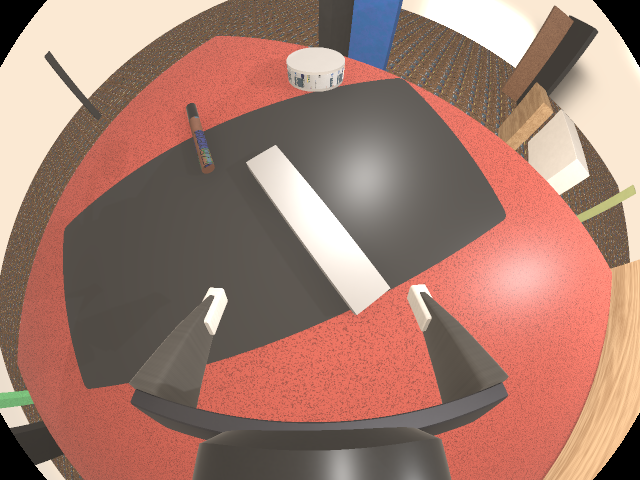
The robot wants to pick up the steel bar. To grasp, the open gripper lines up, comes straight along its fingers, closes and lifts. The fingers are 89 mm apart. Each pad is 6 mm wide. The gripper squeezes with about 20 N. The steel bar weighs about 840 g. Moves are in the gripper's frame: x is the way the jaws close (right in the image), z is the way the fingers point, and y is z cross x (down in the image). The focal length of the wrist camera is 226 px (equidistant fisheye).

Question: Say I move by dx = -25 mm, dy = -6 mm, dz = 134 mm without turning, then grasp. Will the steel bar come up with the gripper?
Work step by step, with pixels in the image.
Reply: Open fingertips: (246, 197) and (336, 194)
Their height above the table: 10 mm
Way in: clear.
The fingers overlap it by 10 mm from their tips.
They meet a corner or a slope.
That's too steep for friction to hold.
Answer: No.

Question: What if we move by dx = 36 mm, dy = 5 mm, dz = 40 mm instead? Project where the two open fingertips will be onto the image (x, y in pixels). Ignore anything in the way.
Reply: (302, 258) and (434, 254)

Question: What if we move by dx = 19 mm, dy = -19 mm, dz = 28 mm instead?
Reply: (269, 231) and (428, 230)

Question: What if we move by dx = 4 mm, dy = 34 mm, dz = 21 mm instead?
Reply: (254, 311) and (391, 308)
